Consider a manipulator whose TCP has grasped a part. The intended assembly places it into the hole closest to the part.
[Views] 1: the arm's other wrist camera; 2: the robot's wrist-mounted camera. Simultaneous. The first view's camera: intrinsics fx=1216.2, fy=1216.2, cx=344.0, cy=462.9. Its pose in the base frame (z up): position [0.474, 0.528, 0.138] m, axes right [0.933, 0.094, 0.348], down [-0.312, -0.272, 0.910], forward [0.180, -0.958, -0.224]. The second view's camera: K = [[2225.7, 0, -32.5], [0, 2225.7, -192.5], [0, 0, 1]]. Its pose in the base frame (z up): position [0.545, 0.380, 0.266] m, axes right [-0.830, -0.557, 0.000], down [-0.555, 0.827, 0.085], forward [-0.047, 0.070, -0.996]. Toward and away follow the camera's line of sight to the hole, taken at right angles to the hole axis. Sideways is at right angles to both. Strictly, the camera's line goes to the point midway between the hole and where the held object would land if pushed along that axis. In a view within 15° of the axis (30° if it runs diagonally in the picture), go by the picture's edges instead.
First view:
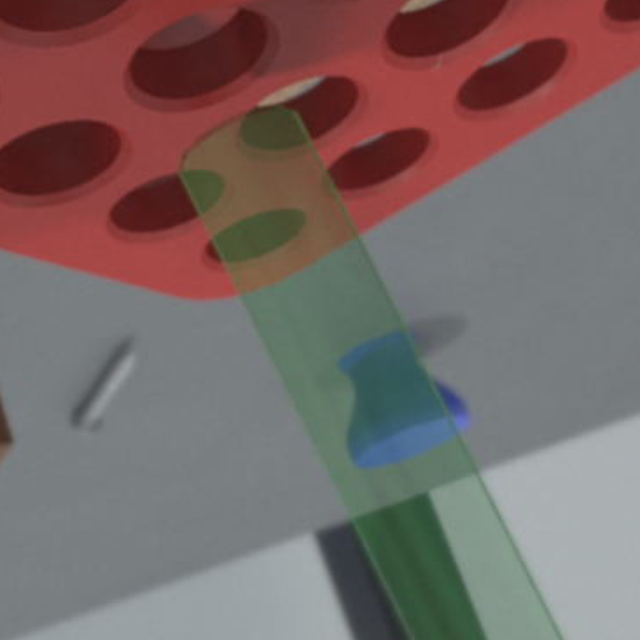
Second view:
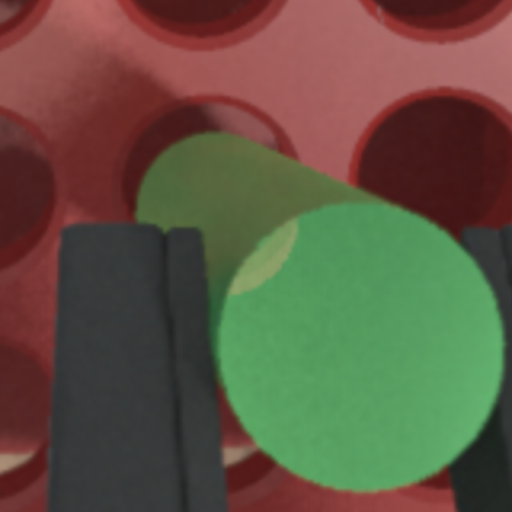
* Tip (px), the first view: (235, 138)
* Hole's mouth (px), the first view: (202, 63)
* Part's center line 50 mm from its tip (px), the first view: (445, 556)
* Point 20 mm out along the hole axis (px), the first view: (263, 221)
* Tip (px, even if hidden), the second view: (216, 213)
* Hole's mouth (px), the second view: (207, 189)
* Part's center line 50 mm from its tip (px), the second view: (280, 272)
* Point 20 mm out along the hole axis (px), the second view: (233, 250)
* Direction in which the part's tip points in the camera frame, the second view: [0.03, 0.10, 0.99]
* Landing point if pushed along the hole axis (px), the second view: (204, 185)
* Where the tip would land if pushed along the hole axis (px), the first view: (206, 62)
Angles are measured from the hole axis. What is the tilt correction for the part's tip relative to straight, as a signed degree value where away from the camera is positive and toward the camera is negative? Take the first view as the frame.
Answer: +9°
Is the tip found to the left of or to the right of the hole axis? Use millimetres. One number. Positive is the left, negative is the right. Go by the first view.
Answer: -0.4
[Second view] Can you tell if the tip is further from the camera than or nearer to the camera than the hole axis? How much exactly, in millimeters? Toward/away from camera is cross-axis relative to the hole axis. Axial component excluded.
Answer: Nearer, 0.4 mm
